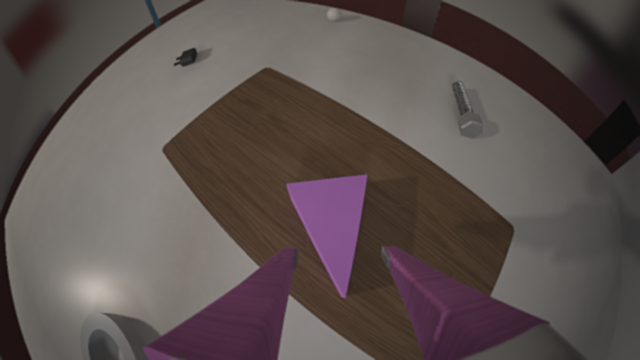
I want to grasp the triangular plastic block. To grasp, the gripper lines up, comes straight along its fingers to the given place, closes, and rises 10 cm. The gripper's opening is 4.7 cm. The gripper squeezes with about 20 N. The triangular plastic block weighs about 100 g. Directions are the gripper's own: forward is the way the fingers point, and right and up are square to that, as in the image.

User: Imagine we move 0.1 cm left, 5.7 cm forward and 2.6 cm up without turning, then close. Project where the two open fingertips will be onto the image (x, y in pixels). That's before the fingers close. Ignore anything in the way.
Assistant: (304, 189) and (364, 189)

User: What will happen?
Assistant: The fingers miss it, and close on air.

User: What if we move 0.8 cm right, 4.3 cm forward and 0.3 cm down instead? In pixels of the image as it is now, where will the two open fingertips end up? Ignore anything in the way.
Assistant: (315, 230) and (378, 230)

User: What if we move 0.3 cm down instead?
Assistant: (298, 257) and (381, 256)

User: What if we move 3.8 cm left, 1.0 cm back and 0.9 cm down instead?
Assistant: (229, 269) and (313, 274)
